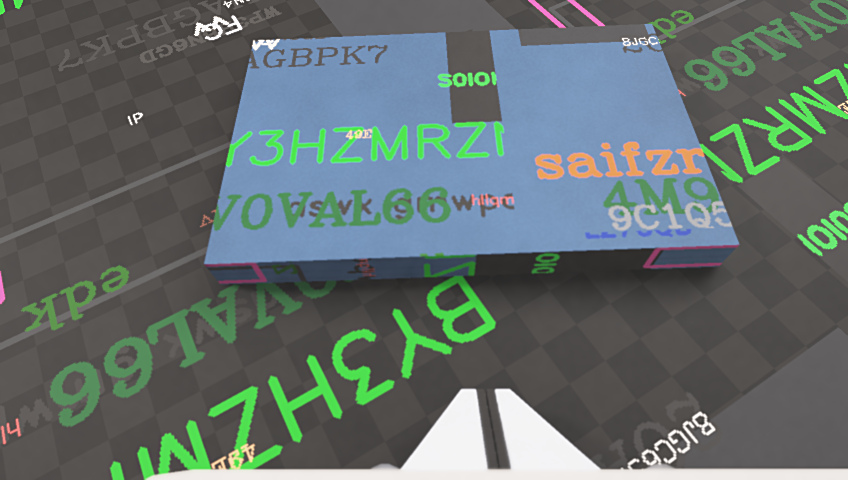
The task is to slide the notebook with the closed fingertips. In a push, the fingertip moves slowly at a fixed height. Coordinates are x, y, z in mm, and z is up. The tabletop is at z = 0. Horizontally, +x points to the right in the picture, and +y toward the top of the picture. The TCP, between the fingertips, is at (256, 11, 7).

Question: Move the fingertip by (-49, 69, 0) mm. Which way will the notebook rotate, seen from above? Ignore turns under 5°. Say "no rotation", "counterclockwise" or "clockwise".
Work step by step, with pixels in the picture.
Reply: The push goes from (485, 402) to (304, 166).
In the picture, it goes mostly up.
The center of mass is at (459, 140).
The push's line passes left of the center of mass.
Pushing up, left of the center of mass, turns it clockwise.
Answer: clockwise

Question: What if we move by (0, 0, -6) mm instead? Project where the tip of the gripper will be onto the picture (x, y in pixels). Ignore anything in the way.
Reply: (483, 408)
